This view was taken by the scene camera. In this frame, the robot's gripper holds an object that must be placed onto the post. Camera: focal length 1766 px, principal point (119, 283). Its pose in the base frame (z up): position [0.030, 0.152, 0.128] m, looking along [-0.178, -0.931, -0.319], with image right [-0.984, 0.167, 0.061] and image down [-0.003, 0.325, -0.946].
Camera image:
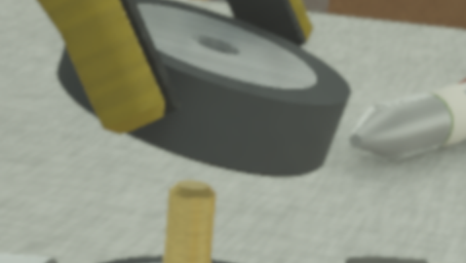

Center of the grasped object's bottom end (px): (190, 117)
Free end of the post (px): (193, 184)
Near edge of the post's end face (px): (192, 188)
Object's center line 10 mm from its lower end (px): (209, 63)
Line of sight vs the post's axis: 75°
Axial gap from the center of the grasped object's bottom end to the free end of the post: 10.9 mm
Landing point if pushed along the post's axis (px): (185, 178)
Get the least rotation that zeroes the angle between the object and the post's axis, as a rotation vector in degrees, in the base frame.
[6, 13, 0]
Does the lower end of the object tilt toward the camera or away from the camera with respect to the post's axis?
Away
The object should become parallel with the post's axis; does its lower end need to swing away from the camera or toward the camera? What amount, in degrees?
Toward, 3°
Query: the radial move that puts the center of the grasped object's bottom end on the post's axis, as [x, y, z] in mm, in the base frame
[-0.6, 3.6, 0.0]
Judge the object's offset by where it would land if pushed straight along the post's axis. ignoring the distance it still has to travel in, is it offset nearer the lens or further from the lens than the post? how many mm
further from the lens, 3.4 mm
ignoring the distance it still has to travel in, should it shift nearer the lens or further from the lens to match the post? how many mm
nearer the lens, 3.4 mm
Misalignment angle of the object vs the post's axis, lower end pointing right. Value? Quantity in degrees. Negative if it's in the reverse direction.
-14
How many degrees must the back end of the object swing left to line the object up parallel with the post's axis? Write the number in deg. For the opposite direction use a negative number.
14
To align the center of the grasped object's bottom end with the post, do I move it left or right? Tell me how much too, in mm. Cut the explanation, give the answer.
Right, 1.4 mm
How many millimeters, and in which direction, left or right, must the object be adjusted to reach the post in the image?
1.4 mm, right
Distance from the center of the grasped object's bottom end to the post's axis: 3.7 mm
